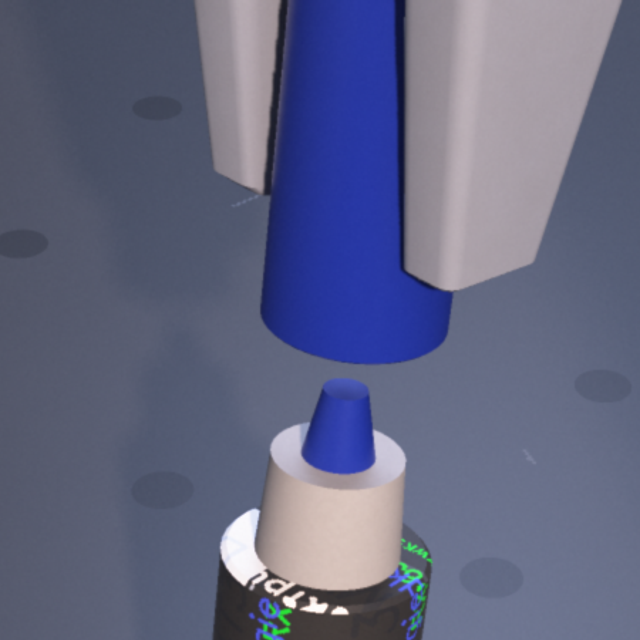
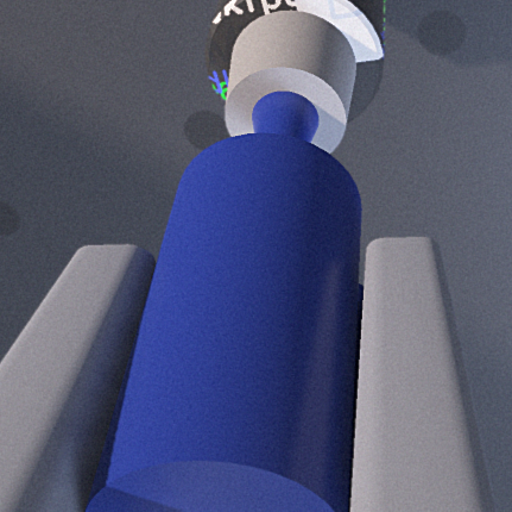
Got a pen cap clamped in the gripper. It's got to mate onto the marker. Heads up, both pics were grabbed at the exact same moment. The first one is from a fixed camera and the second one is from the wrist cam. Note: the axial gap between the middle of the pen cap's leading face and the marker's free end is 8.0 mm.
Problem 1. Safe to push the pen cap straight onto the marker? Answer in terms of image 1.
Yes. It's lined up and straight, so slide it straight on.
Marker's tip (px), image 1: (346, 389)
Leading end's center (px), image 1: (354, 321)
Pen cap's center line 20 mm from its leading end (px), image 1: (374, 139)
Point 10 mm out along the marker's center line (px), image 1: (355, 303)
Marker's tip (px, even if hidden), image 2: (278, 159)
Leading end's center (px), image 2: (270, 205)
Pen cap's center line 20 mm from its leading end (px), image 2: (246, 351)
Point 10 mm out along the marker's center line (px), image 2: (269, 218)
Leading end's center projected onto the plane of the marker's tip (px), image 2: (277, 159)
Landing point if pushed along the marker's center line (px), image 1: (346, 389)
